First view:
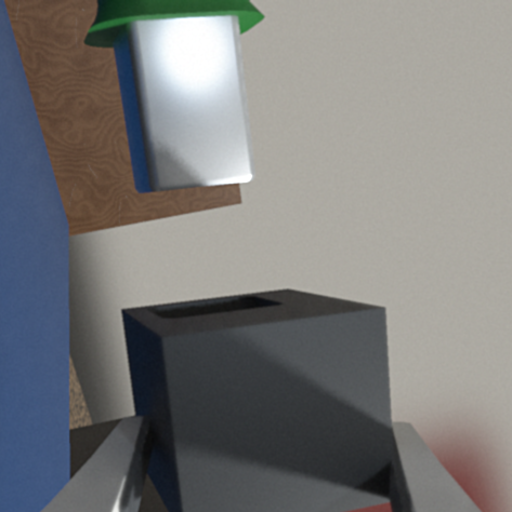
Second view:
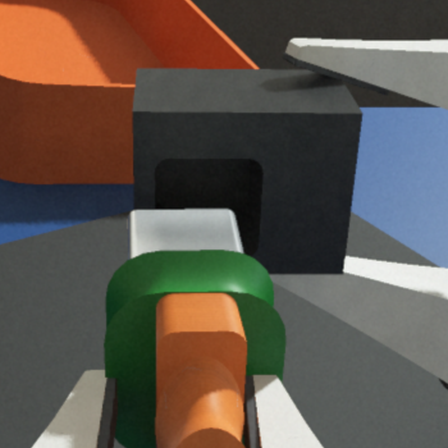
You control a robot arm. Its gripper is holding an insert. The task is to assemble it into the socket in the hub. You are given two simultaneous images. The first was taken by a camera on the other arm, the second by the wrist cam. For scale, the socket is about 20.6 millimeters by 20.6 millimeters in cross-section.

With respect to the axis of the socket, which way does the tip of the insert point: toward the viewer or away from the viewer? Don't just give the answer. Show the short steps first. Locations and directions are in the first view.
If it were straight, the insert would be seen about 92° from end-on
It's seen about 90° from end-on
Its rear end leans 92 - 90 = 2° toward the viewer, so its tip points away from the viewer
So: Away
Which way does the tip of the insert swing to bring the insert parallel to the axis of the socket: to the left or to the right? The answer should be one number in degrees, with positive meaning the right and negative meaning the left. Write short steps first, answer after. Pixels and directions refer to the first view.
Tip at (193, 187)
20 mm back along its center line: (177, 64)
If it were straight, that would be at (180, 64)
The difference has a component of 3.3 px to the left
At about 5.98 px/mm, that's 3.3 / 5.98 = 0.6 mm
Its rear end leans asin(0.6 / 20) = 2° that way, so its tip points to the right
So: -2
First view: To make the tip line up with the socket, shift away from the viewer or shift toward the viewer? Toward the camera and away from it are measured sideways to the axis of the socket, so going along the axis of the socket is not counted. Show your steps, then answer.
The first view: tip at (193, 187), socket at (212, 306)
The second view: tip at (180, 254), socket at (207, 209)
Let g be the gap along the axis, d the offset away from the first view's camera, and s the offset to the right in the first view
s ≈ -1.1 mm
In the first view it looks 20.9 mm out along the axis: 0.99 g + 0.11 d = 20.9
In the second view it looks -5.5 mm across the axis (right is positive): -0.94 d + 0.35 s = -5.5
Solving: g = 20.5 mm, d = 5.4 mm
So: Toward
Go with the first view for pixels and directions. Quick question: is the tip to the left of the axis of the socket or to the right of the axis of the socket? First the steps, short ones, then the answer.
Tip at (193, 187), socket at (212, 306)
Gap along the axis ≈ 20.4 mm
Pushed straight in, it lands at (206, 303)
Its miss has a component of 6.0 px to the left
Scale that way ≈ 5.66 px/mm
Offset = 6.0 / 5.66 = 1.1 mm
So: Left
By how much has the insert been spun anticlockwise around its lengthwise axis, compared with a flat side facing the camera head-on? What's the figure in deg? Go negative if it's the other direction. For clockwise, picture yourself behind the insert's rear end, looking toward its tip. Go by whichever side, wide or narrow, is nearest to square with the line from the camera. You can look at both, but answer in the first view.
13
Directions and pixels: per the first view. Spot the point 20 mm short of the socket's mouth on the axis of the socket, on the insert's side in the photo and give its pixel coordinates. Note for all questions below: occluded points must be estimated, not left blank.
(200, 187)
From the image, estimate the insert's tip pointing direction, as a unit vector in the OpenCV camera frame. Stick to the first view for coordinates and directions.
[0.11, 0.96, 0.27]
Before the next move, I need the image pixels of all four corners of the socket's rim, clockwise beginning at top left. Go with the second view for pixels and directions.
(154, 158), (264, 159), (257, 257), (154, 257)
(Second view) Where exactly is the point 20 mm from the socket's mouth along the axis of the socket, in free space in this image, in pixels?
(212, 255)
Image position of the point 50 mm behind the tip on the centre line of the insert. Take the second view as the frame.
(201, 442)
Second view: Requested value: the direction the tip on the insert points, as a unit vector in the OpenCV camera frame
[-0.05, -0.55, 0.84]
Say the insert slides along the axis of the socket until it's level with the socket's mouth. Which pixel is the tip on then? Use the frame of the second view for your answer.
(178, 208)
